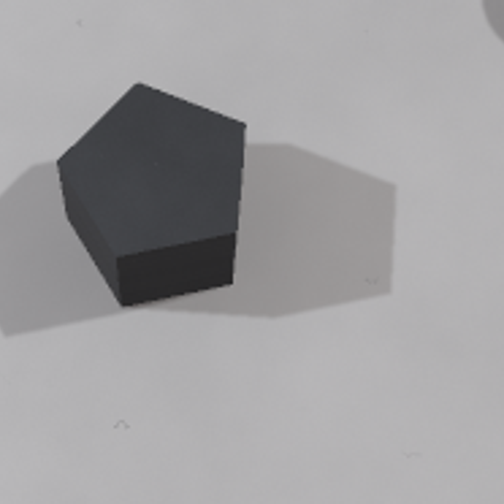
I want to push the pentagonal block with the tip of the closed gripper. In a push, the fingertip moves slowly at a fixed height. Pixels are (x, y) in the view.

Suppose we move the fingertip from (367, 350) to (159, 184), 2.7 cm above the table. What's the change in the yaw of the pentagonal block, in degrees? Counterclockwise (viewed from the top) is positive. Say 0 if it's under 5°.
0
